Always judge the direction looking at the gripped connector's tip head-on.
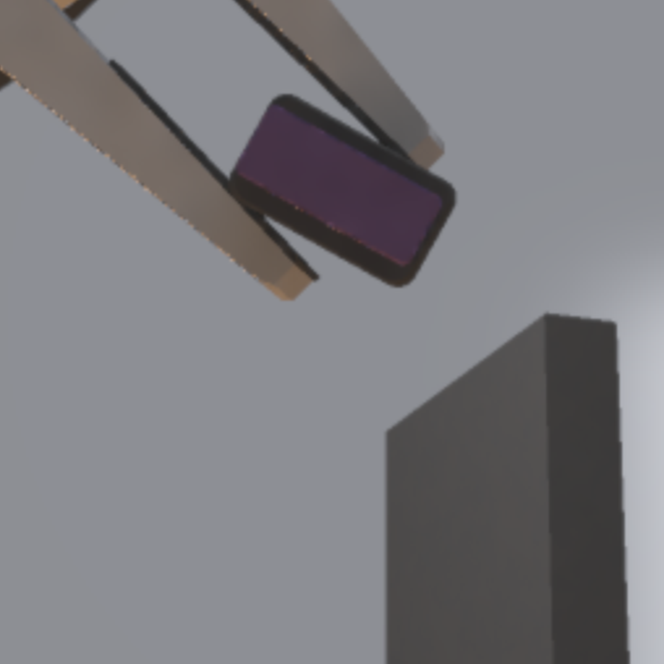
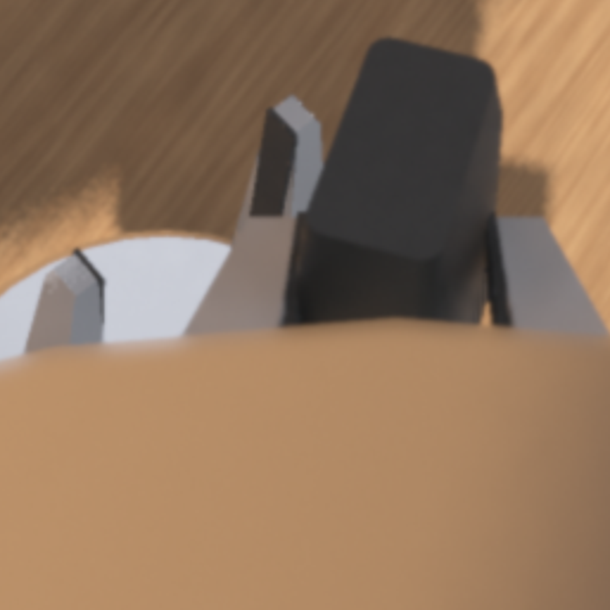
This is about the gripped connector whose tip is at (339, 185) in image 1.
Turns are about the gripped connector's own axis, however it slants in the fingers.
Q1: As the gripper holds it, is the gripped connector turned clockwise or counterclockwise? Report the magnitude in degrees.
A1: Counterclockwise, 16.6 deg
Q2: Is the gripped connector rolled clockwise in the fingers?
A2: No
